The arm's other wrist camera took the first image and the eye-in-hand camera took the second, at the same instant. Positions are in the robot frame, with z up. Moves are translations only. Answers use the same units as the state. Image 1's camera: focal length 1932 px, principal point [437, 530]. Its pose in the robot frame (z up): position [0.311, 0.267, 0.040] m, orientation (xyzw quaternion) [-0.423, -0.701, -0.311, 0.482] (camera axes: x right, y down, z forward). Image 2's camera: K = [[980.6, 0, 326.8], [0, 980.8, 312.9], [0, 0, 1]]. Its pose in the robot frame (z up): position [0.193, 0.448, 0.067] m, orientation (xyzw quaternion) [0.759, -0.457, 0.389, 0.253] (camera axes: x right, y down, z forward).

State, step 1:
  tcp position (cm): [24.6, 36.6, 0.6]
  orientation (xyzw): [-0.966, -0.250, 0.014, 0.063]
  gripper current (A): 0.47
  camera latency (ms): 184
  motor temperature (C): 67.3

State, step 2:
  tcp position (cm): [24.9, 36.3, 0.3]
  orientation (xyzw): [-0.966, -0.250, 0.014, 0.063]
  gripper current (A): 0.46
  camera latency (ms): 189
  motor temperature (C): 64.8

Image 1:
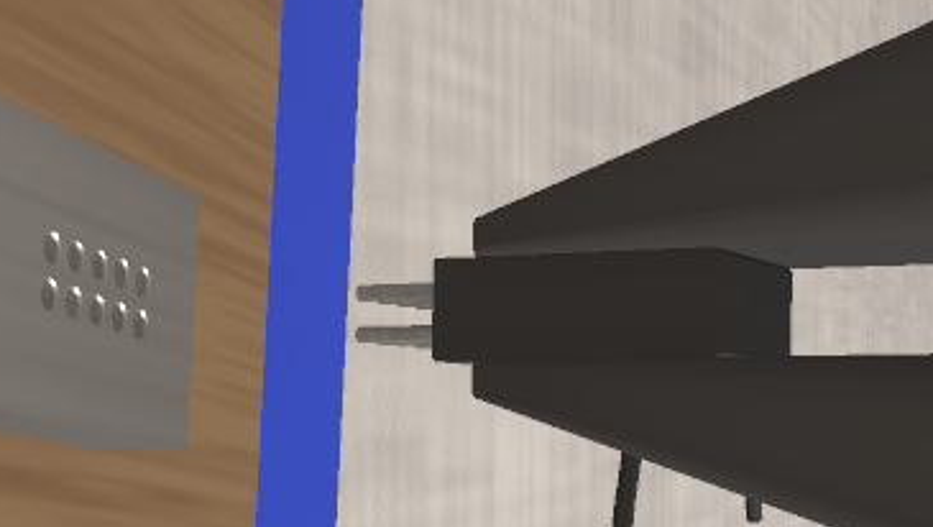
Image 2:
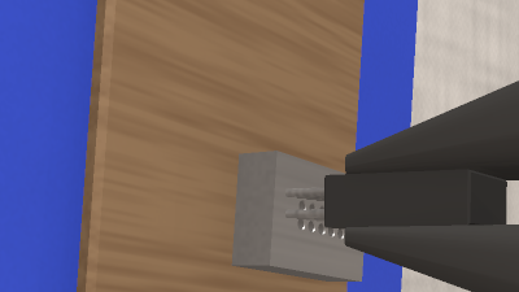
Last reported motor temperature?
64.8 C
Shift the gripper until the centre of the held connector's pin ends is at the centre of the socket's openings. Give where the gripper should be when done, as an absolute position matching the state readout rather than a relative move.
[25.8, 34.6, -0.8]
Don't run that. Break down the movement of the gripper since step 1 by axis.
[0.3, -0.3, -0.3]
